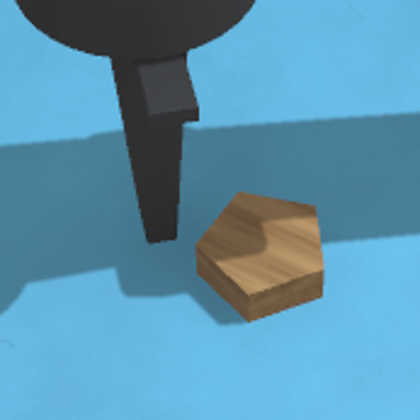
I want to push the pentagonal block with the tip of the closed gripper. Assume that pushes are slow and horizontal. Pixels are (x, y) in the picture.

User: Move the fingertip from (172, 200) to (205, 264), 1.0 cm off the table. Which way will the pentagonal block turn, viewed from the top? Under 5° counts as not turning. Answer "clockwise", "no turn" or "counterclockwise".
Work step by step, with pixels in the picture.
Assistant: In the picture, it goes mostly down.
The center of mass is at (264, 254).
The push's line passes left of the center of mass.
Pushing down, left of the center of mass, turns it counterclockwise.
Answer: counterclockwise
